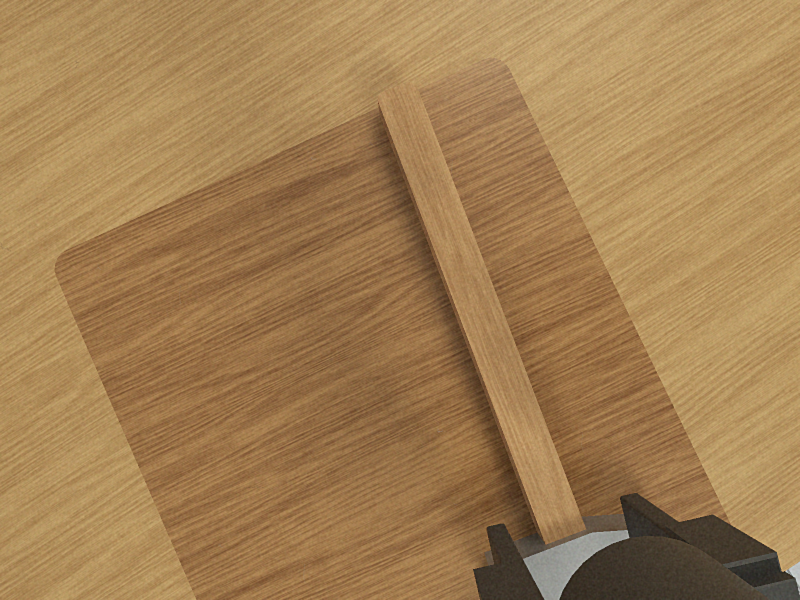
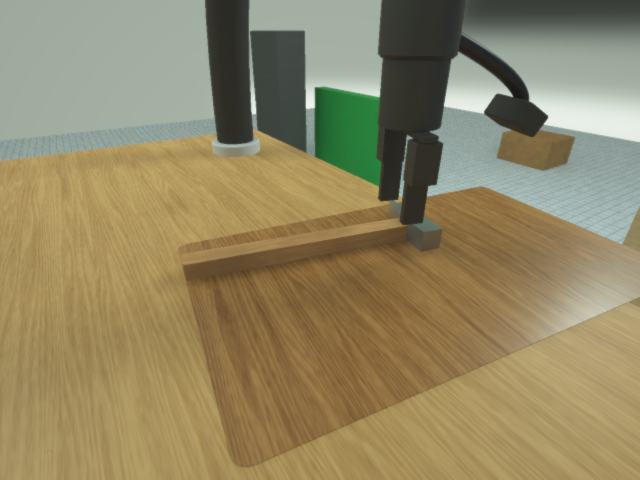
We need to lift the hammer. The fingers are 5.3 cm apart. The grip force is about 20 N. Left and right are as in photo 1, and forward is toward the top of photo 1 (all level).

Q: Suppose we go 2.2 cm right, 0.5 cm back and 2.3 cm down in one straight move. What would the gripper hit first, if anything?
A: The hammer
